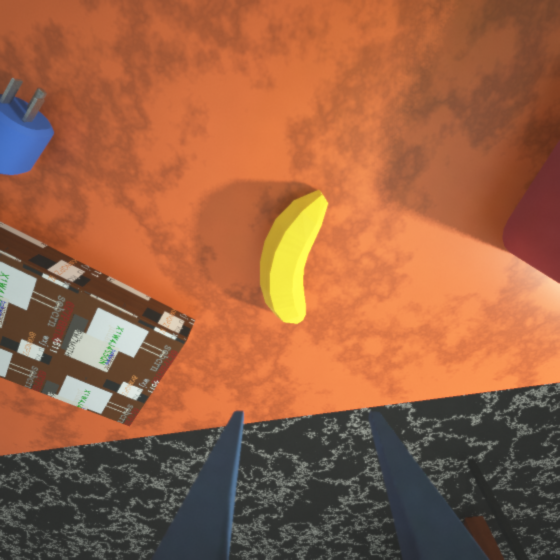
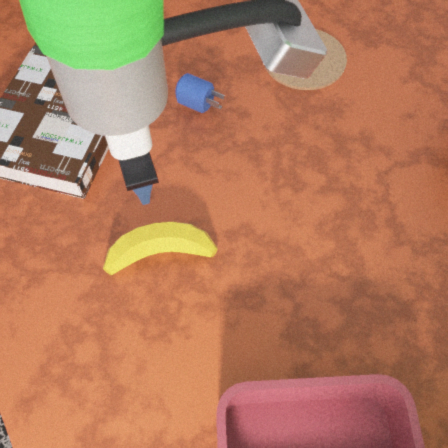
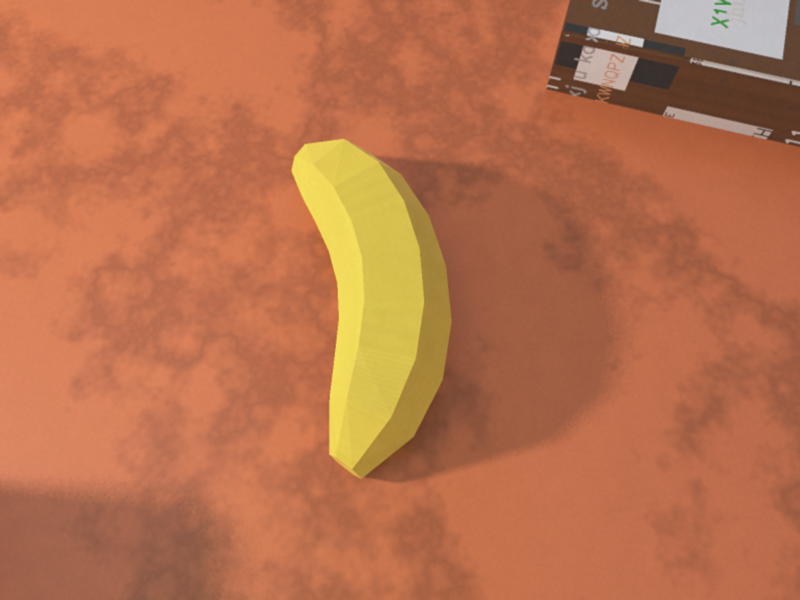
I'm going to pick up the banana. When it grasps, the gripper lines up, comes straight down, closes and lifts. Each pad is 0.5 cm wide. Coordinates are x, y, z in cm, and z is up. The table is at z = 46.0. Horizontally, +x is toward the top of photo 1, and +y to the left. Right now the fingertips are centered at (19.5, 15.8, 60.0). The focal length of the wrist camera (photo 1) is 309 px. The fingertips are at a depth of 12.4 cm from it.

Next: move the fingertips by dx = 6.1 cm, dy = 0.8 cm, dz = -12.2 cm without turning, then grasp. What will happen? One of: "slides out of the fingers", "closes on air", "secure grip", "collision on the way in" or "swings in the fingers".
closes on air
